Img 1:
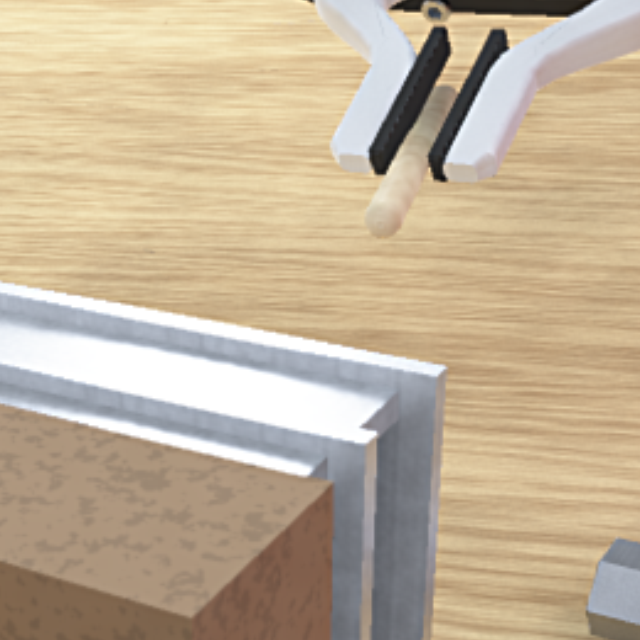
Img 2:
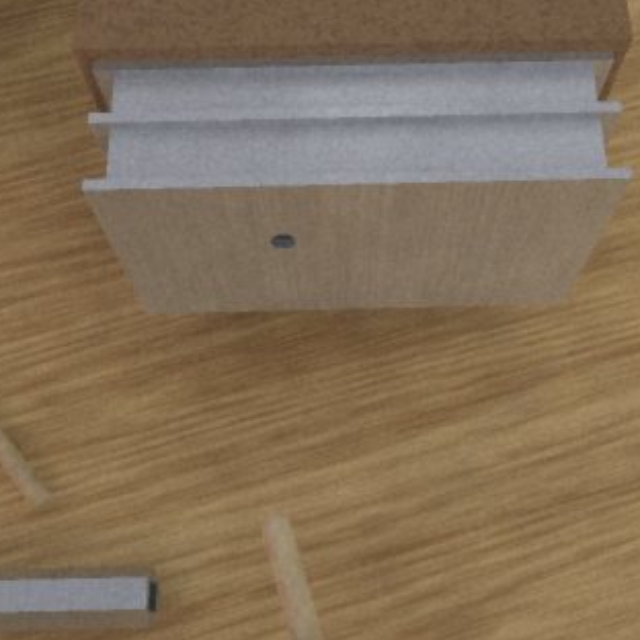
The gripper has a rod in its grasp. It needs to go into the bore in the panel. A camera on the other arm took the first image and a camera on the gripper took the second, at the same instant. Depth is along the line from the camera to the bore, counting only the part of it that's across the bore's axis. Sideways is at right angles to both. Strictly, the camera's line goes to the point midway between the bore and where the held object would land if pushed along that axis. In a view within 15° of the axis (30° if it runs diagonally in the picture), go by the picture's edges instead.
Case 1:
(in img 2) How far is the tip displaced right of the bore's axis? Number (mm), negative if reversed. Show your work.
Tip at (272,514), bore at (283,241)
Gap along the axis ≈ 58.0 mm
Pushed straight in, it lands at (273,220)
Its miss has a component of 10.0 px left
Scale that way ≈ 5.08 px/mm
Offset = 10.0 / 5.08 = 2.0 mm
So: -2.0
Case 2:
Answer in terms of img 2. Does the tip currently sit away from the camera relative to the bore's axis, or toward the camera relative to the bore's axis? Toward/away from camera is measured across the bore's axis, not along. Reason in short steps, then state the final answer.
Img 2: tip at (272,514), bore at (283,241)
Img 1: tip at (380,225), bore at (134,466)
Let g be the gap along the axis, d the offset away from img 2's camera, and s the offset to the right in img 2
s ≈ -2.0 mm
In img 2 it looks 45.3 mm out along the axis: 0.85 g + 0.53 d = 45.3
In img 1 it looks 44.0 mm out along the axis: 0.68 g - 0.46 d - 0.57 s = 44.0
Solving: g = 58.0 mm, d = -7.5 mm
So: Toward
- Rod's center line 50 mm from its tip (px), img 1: (436,114)
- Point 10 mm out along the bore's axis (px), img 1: (181,428)
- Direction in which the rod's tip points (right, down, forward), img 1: [-0.33, 0.53, -0.78]
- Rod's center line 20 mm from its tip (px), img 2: (304,629)
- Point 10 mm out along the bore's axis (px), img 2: (283,285)
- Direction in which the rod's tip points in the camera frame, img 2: [-0.29, -0.92, 0.28]
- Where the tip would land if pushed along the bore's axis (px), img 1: (141,405)
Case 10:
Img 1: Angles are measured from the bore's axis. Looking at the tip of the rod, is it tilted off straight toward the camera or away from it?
Toward
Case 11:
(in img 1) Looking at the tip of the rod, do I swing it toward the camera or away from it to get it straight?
Away
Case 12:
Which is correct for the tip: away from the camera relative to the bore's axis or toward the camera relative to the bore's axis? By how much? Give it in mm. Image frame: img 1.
Toward, 6.1 mm
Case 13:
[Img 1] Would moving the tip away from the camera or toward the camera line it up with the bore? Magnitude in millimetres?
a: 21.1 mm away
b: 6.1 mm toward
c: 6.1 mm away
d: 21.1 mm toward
c
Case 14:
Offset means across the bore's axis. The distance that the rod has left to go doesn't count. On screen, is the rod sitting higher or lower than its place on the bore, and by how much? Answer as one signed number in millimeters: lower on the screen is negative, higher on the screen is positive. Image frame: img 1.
+4.7 mm
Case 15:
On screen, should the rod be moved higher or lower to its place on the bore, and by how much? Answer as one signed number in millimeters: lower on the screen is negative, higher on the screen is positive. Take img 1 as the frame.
-4.7 mm
